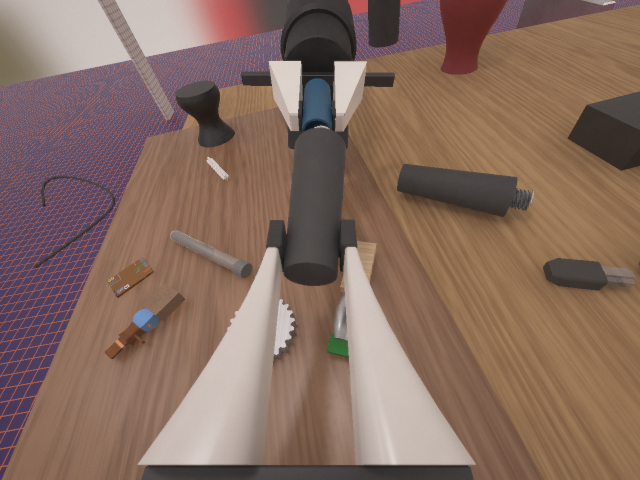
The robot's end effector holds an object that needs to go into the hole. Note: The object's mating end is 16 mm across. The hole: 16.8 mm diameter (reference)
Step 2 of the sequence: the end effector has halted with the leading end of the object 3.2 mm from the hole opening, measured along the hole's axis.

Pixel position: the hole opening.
[317, 132]

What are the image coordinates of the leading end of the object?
[321, 135]

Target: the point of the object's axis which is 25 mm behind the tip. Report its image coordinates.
[319, 163]

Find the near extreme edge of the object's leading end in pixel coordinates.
[321, 125]

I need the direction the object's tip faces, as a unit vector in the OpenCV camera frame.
[0.05, -0.84, 0.53]

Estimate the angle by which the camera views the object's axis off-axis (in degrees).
37.3

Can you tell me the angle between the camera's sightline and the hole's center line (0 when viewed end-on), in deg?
34.8

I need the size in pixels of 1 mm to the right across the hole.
1.5

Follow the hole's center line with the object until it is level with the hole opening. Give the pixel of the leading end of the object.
[321, 132]

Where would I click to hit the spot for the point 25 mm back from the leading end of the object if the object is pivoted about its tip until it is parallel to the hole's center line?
[321, 162]

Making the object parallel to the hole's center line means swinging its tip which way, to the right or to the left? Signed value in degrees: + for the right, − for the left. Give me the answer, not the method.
-3.1

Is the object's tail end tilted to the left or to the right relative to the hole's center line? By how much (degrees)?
3.1° left

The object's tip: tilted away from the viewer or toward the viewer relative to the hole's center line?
Toward

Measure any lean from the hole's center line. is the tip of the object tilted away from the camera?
no

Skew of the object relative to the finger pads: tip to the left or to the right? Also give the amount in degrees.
3.2° right

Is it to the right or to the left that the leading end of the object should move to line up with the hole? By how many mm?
2.8 mm left

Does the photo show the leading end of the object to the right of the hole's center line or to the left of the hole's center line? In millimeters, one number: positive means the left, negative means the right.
-2.8
